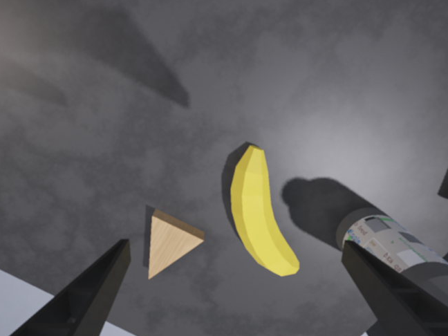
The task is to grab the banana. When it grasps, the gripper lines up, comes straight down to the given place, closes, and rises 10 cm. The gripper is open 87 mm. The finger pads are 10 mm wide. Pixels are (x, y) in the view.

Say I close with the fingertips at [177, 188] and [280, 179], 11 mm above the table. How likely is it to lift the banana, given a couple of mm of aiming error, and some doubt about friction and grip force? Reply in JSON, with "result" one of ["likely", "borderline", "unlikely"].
{"result": "likely"}
